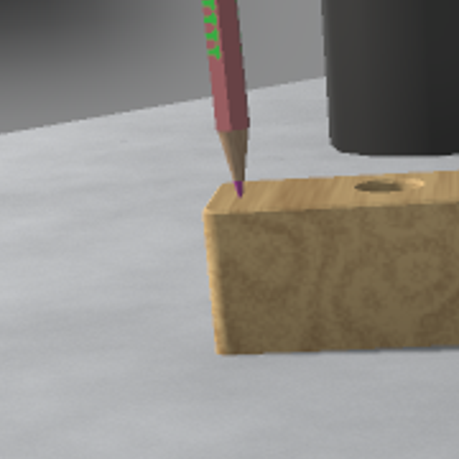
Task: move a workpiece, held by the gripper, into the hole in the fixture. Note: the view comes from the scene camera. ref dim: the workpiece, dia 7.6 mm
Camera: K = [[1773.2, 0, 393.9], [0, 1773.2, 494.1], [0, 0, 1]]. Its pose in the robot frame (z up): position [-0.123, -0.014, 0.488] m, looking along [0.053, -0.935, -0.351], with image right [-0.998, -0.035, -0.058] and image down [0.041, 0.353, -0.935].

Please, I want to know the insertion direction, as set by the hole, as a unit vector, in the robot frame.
[0.00, 0.00, -1.00]
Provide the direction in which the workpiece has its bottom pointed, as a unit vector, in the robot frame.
[-0.03, 0.07, -1.00]
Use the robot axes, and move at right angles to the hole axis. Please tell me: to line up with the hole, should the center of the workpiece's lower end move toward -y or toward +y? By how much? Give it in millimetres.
Hard to tell from this view: somewhere between 32 mm -y and 19 mm -y. I'd look again from closer, or from another side.
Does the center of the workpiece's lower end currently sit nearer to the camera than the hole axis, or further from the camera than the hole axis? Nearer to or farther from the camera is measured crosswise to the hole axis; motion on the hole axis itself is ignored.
nearer
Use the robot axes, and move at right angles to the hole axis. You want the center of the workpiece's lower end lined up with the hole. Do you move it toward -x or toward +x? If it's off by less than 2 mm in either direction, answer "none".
-x
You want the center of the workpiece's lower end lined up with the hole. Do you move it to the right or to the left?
right
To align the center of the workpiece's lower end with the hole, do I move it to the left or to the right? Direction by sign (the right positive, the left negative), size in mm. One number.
32
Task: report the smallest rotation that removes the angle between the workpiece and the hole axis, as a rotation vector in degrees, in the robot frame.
[-4, -2, 0]
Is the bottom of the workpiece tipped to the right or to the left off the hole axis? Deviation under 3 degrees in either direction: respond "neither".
neither
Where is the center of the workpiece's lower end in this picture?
(240, 197)
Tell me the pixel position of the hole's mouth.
(389, 185)
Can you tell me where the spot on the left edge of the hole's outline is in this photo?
(358, 187)
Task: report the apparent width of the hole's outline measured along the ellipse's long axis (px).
63
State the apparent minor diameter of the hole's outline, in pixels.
12
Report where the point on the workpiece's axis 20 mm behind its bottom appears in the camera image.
(230, 99)
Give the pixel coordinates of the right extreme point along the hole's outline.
(421, 183)
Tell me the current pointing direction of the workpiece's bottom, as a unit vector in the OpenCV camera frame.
[0.08, 0.96, 0.28]
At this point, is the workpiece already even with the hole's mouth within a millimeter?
no
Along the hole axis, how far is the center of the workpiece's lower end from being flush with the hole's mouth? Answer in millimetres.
4 mm
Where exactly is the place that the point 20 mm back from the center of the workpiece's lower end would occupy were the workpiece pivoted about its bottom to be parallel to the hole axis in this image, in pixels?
(231, 100)
